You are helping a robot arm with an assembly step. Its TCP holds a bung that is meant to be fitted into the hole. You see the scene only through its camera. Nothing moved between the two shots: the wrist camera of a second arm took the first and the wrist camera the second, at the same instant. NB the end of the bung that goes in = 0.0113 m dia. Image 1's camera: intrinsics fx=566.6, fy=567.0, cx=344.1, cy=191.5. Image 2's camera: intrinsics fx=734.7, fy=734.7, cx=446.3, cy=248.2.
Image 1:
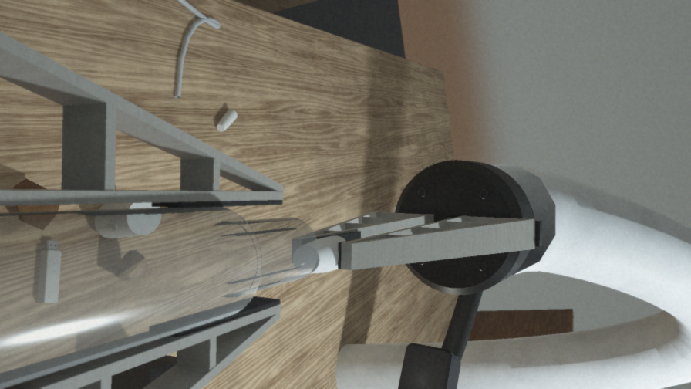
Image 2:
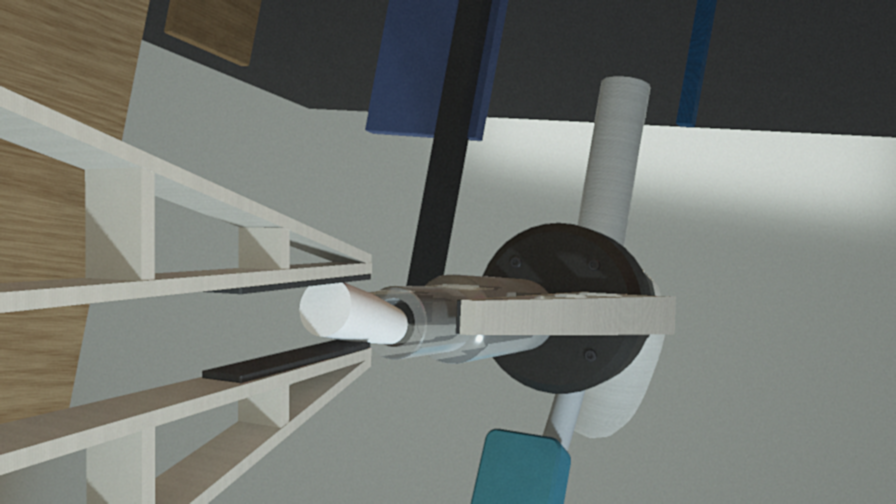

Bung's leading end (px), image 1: (306, 259)
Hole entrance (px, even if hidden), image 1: (291, 248)
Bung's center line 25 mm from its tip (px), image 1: (330, 253)
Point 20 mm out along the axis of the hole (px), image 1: (323, 243)
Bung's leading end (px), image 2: (390, 325)
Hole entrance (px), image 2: (393, 322)
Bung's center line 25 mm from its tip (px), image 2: (336, 310)
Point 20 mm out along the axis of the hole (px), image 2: (350, 325)
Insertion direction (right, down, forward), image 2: [0.42, 0.06, 0.91]
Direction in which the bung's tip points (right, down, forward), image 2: [0.38, 0.22, 0.90]
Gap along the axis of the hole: 8.7 mm
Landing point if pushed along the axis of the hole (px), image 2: (407, 324)
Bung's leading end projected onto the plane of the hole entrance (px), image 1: (291, 262)
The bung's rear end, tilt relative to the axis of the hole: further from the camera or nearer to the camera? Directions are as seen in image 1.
Further
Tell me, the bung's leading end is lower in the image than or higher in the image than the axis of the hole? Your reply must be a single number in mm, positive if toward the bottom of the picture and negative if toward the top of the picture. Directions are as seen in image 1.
4.0
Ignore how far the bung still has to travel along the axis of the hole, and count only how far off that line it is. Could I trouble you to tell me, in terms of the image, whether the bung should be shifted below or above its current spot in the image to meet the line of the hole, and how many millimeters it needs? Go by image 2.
Above, 0.6 mm
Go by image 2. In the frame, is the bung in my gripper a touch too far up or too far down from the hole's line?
down
